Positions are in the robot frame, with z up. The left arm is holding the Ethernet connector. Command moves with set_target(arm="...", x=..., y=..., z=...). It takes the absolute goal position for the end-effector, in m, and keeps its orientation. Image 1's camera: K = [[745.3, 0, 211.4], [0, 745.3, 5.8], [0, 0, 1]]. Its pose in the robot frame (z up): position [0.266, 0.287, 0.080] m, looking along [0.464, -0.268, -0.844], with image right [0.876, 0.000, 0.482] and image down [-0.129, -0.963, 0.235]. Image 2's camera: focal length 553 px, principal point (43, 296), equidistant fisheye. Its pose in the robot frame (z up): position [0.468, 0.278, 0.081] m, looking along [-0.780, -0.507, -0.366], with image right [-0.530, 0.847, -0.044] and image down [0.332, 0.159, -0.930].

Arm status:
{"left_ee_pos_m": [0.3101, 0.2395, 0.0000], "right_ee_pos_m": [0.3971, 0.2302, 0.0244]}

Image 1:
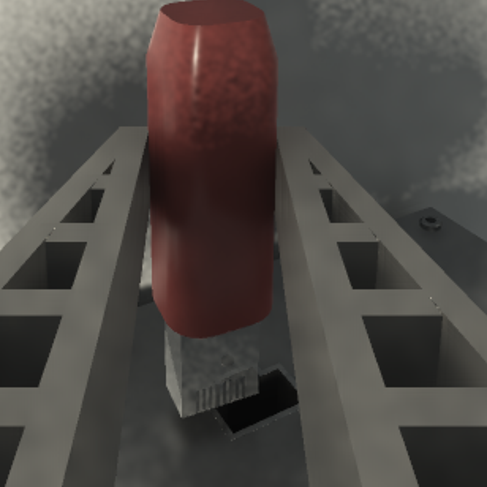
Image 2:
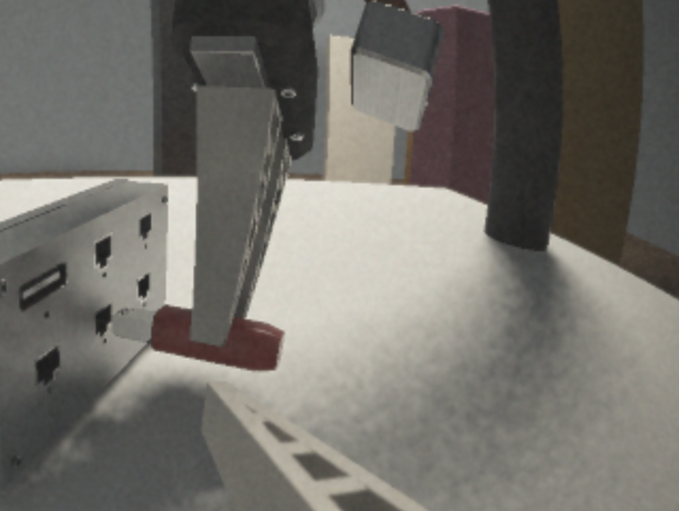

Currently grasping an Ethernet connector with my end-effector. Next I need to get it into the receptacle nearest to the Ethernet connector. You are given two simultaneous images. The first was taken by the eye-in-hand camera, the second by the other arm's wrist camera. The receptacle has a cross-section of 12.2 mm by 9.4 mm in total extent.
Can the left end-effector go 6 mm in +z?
set_target(arm="left", x=0.3101, y=0.2395, z=0.0060)
